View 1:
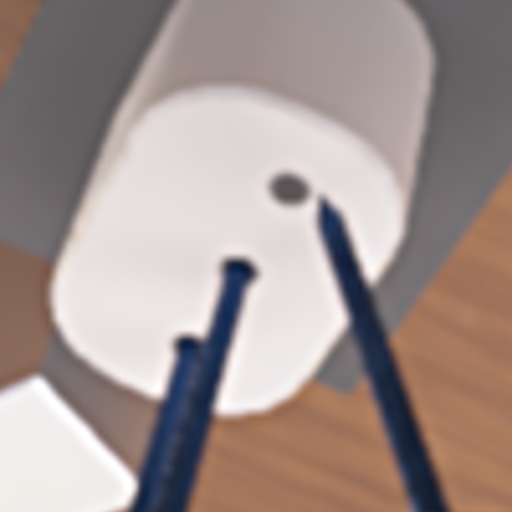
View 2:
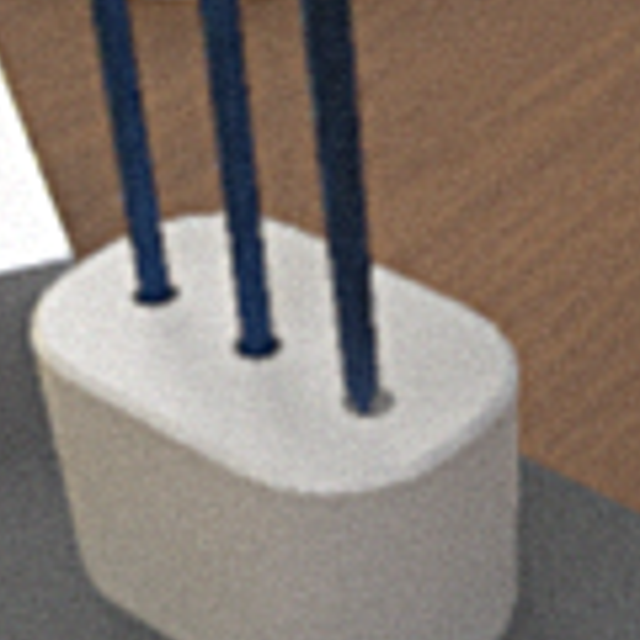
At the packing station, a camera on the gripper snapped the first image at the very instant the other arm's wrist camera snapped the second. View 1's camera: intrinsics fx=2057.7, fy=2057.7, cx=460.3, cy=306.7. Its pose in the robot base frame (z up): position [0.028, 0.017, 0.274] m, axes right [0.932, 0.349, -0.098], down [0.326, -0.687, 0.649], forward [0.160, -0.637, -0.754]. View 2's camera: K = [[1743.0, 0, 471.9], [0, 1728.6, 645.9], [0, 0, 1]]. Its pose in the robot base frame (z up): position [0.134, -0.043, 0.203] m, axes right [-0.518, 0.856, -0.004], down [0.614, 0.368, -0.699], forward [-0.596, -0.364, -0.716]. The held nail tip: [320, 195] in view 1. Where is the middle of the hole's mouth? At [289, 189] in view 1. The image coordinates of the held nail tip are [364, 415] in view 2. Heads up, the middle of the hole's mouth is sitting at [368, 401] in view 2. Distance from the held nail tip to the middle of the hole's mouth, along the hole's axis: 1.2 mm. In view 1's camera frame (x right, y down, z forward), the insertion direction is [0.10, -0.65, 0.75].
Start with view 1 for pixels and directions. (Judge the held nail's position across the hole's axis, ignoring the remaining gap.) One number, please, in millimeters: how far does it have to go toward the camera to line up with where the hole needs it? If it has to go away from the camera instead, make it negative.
-1.3 mm

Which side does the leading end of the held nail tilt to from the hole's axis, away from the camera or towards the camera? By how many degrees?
away, 9°

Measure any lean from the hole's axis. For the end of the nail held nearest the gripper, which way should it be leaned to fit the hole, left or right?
left

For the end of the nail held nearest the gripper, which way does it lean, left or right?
right

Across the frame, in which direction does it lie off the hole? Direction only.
right
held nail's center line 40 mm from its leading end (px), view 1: [411, 454]
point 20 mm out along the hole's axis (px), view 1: [254, 323]
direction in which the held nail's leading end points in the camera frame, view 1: [-0.24, -0.58, 0.78]
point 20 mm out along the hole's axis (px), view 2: [355, 185]
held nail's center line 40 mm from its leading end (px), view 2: [330, 55]
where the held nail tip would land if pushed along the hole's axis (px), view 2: [365, 426]
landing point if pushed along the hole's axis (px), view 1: [322, 187]
